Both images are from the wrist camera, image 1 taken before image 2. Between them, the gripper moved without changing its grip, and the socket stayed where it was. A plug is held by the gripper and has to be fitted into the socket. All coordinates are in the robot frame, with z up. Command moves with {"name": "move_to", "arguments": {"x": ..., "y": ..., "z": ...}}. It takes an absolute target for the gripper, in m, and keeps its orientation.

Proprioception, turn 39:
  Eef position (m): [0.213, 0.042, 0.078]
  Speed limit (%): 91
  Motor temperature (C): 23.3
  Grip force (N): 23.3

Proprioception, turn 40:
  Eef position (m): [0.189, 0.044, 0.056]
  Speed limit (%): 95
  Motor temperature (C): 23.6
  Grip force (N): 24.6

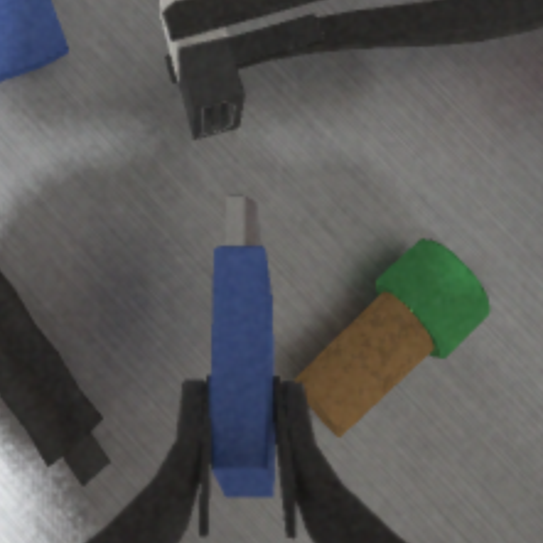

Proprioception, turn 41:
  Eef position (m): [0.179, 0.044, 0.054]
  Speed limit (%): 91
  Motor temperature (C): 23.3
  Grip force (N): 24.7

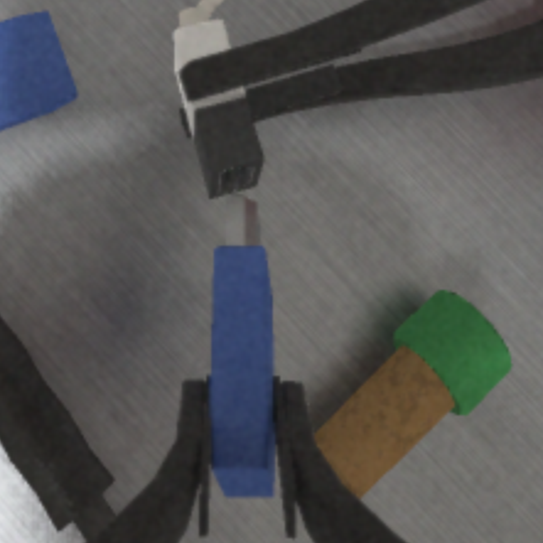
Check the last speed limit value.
91%
